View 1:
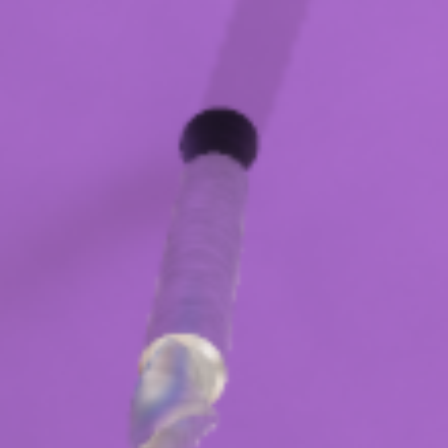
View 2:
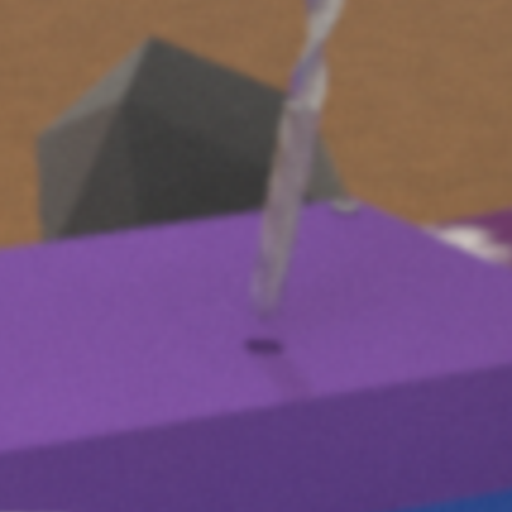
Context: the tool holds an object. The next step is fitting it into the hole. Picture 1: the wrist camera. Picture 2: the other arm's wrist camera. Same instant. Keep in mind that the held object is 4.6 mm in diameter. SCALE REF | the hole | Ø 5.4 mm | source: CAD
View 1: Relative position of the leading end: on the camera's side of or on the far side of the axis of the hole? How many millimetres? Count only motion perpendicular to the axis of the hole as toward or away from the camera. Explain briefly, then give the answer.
View 1: leading end at (214, 184), hole at (219, 144)
View 2: leading end at (263, 313), hole at (263, 346)
Let g be the gap along the axis, d the offset away from view 1's camera, and s the offset to the right in view 1
s ≈ -0.5 mm
In view 1 it looks 2.6 mm out along the axis: 0.37 g + 0.93 d = 2.6
In view 2 it looks 4.4 mm out along the axis: 0.93 g + 0.28 d - 0.23 s = 4.4
Solving: g = 4.3 mm, d = 1.1 mm
Answer: 1.1 mm to the far side
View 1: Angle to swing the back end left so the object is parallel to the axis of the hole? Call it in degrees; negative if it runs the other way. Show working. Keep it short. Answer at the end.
Leading end at (214, 184)
30 mm back along its center line: (181, 378)
If it were straight, that would be at (229, 404)
The difference has a component of 46.2 px left
At about 19.11 px/mm, that's 46.2 / 19.11 = 2.4 mm
Its back end leans asin(2.4 / 30) = 5° that way, so its leading end points right
Answer: -5
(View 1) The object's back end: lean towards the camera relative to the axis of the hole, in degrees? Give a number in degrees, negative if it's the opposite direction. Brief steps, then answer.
If it were straight, the object would be seen about 23° from end-on
It's seen about 20° from end-on
Its back end leans 23 - 20 = 3° towards the camera, so its leading end points away from the camera
Answer: 3
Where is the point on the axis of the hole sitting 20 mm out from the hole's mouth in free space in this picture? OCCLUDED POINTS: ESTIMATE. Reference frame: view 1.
(228, 269)
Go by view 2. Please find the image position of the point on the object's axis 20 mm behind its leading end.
(290, 174)
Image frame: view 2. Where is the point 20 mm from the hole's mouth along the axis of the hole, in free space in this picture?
(274, 206)
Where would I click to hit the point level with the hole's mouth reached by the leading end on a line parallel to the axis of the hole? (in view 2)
(261, 342)
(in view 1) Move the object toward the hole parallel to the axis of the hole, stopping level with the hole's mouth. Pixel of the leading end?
(213, 159)
